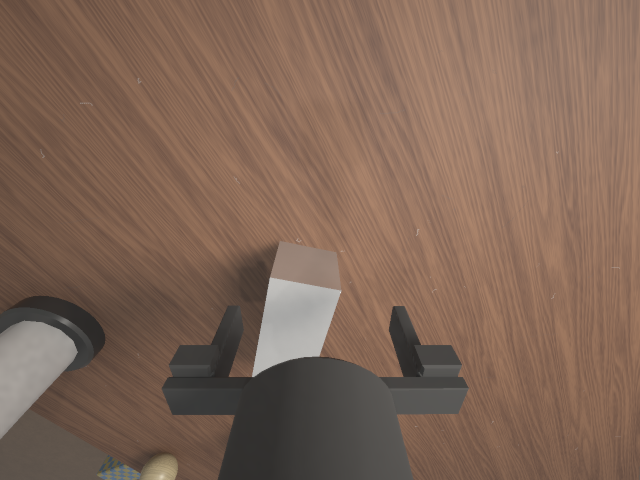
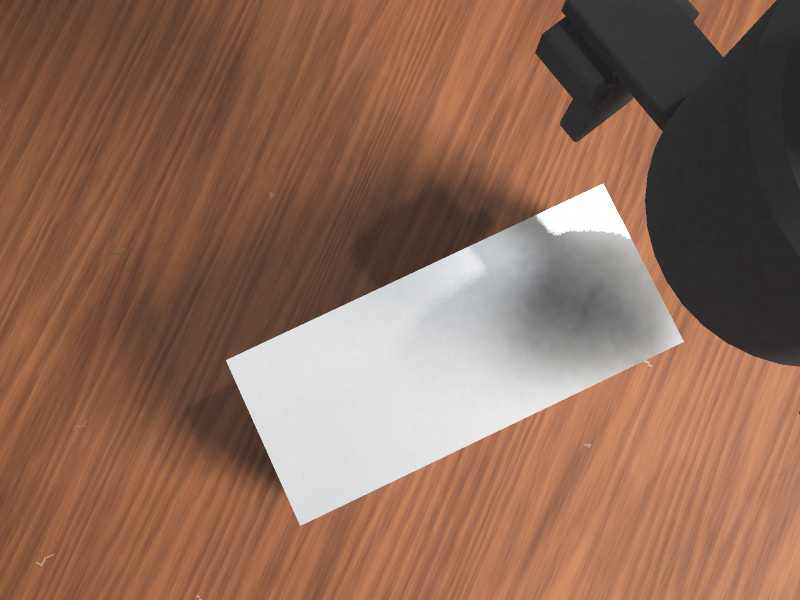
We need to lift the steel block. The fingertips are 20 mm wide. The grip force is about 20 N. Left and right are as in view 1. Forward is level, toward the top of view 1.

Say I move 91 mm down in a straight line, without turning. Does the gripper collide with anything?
Yes.
